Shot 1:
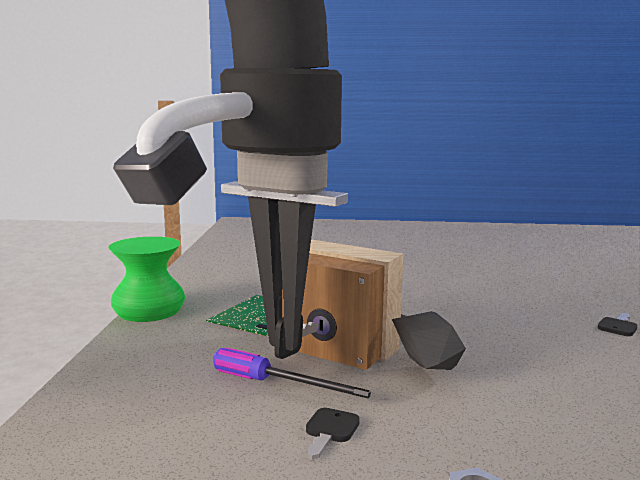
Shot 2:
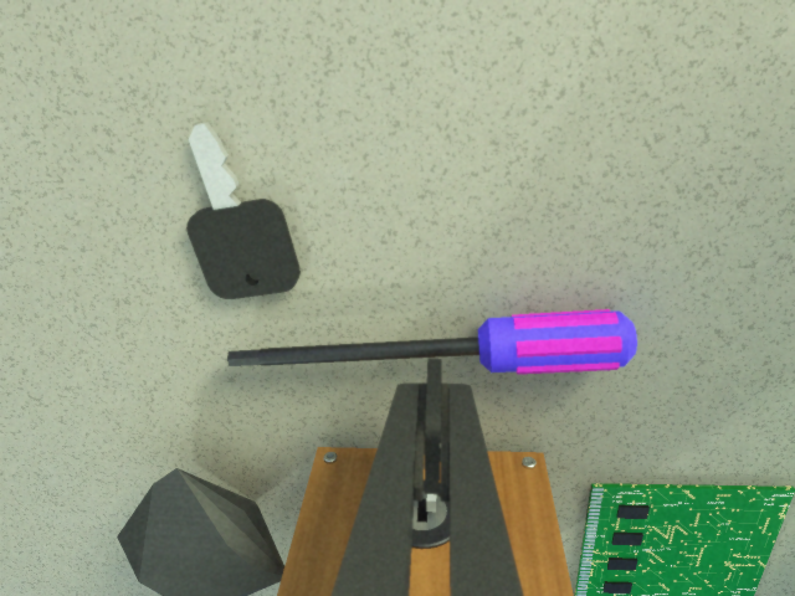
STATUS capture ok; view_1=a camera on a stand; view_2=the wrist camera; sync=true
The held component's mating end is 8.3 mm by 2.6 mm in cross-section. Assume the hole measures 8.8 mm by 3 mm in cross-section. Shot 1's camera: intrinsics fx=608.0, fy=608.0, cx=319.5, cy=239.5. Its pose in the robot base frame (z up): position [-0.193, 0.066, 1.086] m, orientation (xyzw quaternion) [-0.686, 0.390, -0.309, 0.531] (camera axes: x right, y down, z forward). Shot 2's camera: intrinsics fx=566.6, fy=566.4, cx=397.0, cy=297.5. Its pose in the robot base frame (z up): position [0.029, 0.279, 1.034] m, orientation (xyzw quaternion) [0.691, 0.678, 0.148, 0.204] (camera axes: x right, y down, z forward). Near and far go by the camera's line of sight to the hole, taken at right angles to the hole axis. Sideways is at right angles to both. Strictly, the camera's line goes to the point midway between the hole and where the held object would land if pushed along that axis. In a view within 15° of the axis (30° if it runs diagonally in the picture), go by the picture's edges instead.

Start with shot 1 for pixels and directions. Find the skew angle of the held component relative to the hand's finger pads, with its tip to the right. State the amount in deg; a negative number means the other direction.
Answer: 1.4

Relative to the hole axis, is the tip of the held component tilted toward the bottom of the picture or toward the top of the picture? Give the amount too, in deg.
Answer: 6.2° down

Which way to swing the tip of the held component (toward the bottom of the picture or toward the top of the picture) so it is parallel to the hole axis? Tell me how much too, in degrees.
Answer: 6.2° up

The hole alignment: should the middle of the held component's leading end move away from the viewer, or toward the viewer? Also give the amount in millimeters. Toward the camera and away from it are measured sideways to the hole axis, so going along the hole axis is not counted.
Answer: 1.9 mm toward

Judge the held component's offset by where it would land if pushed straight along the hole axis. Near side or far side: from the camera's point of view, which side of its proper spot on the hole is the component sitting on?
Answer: Far side

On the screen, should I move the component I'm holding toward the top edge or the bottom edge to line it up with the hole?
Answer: bottom
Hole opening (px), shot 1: (321, 325)
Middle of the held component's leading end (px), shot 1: (317, 324)
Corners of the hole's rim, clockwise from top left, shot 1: (319, 319), (323, 320), (322, 331), (319, 330)
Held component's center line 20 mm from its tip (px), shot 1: (302, 330)
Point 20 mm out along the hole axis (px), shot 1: (306, 334)
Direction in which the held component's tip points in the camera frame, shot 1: [0.52, -0.09, 0.85]
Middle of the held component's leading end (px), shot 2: (431, 508)
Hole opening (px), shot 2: (422, 510)
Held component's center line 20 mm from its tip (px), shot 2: (432, 464)
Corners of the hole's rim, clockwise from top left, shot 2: (418, 498), (428, 498), (427, 522), (416, 522)
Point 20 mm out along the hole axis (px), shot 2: (421, 460)
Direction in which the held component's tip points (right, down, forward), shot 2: [0.02, 0.81, 0.58]
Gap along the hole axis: 1.3 mm
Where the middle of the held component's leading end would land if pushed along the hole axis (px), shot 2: (431, 511)
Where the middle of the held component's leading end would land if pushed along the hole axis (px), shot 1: (318, 324)

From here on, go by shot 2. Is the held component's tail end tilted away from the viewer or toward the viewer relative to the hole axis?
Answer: Toward

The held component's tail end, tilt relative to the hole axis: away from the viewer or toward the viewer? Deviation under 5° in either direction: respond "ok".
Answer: Toward
